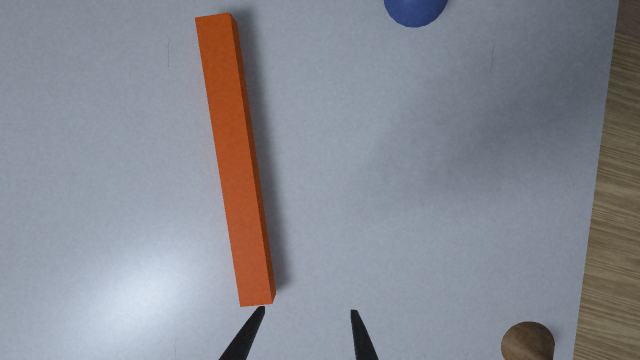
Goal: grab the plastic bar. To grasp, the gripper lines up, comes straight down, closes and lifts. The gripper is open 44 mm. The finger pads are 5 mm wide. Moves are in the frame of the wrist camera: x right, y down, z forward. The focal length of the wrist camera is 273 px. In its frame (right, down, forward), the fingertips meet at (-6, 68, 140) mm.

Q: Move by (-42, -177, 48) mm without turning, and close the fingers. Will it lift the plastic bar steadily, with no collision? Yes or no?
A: No
